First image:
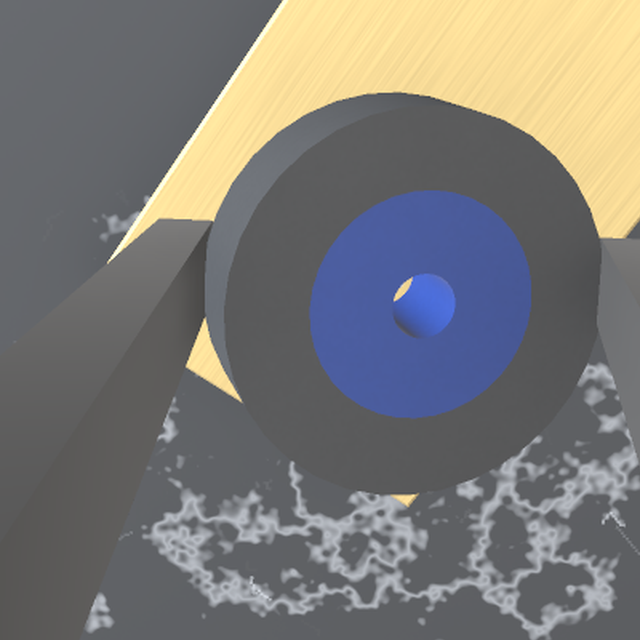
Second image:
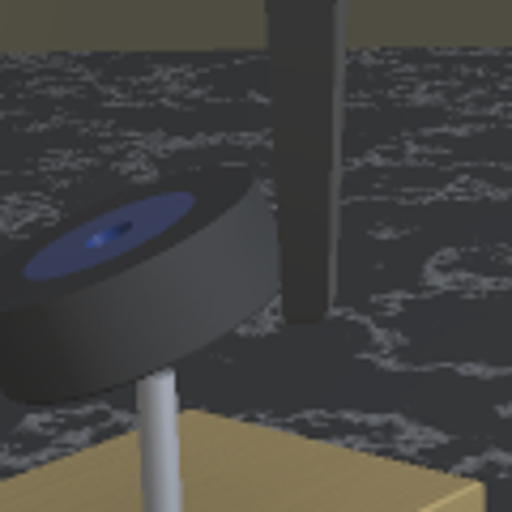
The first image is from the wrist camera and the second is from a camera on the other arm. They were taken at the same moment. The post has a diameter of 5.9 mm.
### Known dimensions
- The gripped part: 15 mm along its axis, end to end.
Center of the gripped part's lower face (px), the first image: (384, 274)
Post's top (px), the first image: (385, 272)
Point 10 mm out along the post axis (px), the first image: (383, 300)
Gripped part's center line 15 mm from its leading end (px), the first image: (423, 305)
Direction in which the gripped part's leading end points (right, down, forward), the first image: [-0.32, -0.20, 0.93]
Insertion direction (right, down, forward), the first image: [0.01, -0.30, 0.95]
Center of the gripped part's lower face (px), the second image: (148, 325)
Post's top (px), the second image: (155, 373)
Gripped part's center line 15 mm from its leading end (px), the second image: (109, 235)
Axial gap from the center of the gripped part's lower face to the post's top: 8.0 mm
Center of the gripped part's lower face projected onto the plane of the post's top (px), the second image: (151, 378)
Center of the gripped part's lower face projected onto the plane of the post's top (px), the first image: (386, 254)
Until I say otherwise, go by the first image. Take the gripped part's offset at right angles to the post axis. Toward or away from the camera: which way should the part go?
Away from the camera
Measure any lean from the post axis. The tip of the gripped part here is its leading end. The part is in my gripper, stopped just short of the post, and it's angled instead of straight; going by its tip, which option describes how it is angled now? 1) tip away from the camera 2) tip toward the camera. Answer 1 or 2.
1
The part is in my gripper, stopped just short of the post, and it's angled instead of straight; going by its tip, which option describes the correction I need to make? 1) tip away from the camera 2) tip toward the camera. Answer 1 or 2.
2
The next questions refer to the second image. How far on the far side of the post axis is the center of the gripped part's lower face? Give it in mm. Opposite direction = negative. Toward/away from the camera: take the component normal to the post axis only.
-2.6
